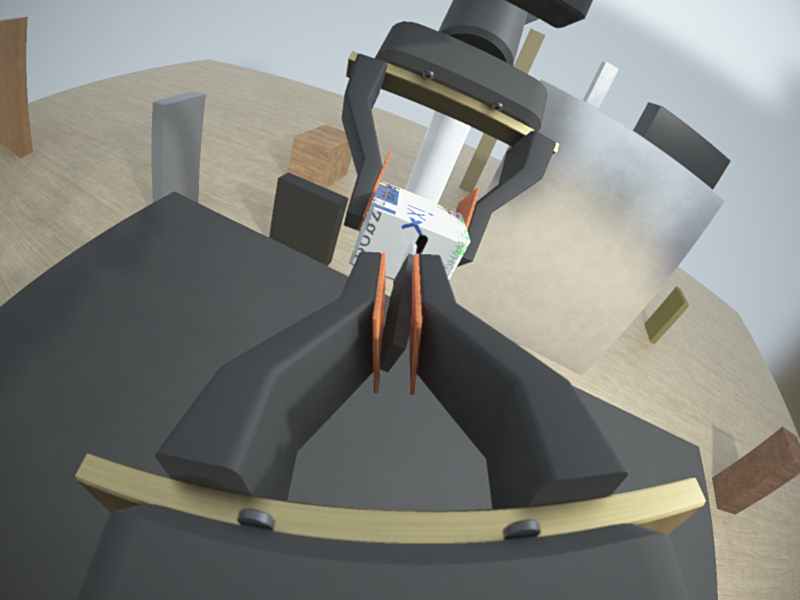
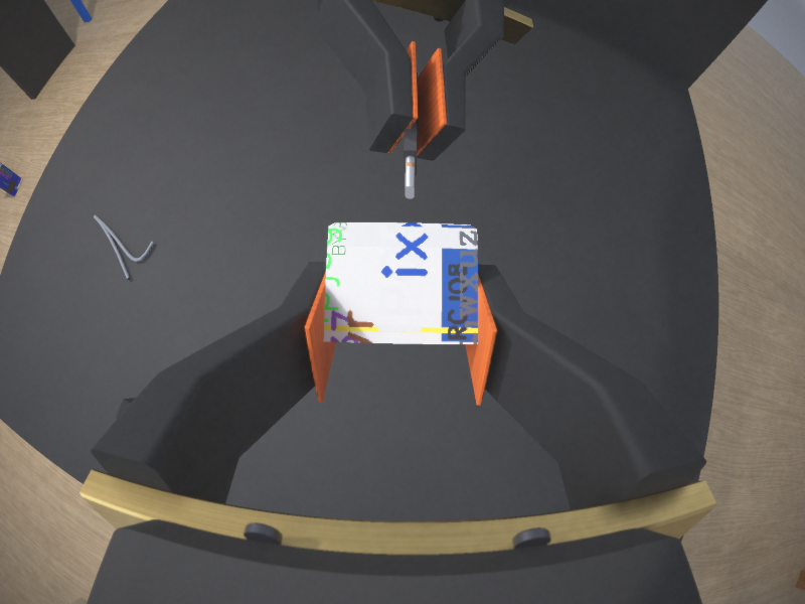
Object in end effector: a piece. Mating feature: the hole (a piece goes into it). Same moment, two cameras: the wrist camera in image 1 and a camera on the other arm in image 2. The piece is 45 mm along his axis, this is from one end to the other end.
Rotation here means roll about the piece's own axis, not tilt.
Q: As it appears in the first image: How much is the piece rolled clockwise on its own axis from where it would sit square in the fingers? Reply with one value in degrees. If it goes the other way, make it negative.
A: 22
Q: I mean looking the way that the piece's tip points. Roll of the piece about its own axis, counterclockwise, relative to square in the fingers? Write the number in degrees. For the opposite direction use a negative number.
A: -22
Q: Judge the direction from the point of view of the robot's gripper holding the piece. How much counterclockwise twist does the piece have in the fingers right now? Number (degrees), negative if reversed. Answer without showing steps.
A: -22
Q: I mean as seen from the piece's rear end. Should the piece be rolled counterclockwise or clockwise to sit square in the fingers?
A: counterclockwise
